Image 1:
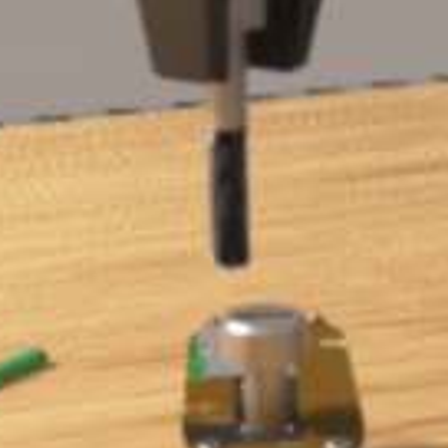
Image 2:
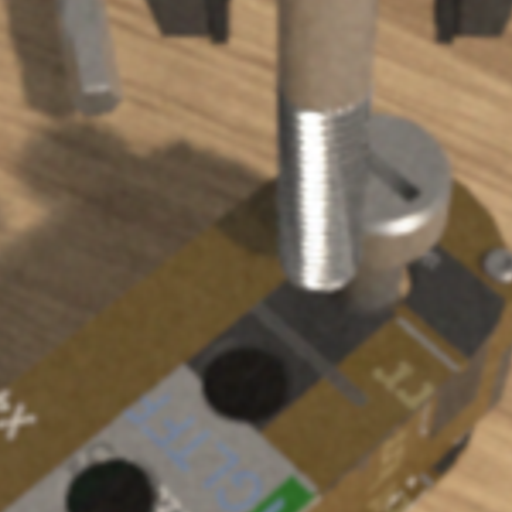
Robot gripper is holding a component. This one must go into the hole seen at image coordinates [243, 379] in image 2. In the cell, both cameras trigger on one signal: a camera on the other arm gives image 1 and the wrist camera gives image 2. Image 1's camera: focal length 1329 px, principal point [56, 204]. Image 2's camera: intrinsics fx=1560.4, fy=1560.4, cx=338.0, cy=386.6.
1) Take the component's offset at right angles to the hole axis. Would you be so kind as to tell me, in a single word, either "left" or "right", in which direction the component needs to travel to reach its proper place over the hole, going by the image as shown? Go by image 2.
left
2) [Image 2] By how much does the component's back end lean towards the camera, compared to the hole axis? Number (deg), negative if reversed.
-1
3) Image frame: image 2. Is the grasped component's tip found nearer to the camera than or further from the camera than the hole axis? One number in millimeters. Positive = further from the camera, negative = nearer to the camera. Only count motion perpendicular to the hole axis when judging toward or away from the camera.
-1
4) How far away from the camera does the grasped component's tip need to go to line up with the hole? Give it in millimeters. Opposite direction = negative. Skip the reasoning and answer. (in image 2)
1
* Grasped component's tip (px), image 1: [229, 263]
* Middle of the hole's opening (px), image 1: [264, 382]
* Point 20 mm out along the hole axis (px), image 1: [261, 283]
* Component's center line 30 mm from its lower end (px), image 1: [226, 104]
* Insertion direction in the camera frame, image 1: [0.07, 0.97, 0.24]
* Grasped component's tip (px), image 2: [319, 257]
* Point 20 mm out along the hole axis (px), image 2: [240, 283]
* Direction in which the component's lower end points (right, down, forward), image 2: [-0.03, 0.48, 0.88]
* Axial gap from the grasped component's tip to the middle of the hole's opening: 26 mm
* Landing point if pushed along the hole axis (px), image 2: [313, 384]
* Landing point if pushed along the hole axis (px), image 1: [234, 392]
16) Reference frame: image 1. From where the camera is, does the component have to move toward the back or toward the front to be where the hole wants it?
back
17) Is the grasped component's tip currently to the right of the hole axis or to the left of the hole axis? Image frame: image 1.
Left
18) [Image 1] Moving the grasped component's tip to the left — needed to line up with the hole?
No
